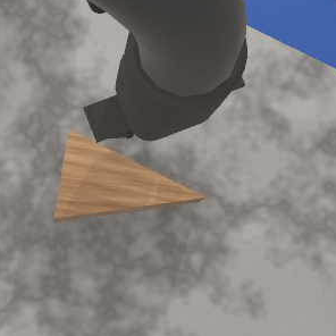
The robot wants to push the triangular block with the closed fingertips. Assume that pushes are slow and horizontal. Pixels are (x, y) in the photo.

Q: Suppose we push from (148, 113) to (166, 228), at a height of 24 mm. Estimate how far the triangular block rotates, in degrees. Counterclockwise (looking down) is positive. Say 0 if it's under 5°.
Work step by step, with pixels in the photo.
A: In the photo, it goes mostly down.
The center of mass is at (108, 184).
The push's line passes right of the center of mass.
Pushing down, right of the center of mass, turns it clockwise.
Answer: -38
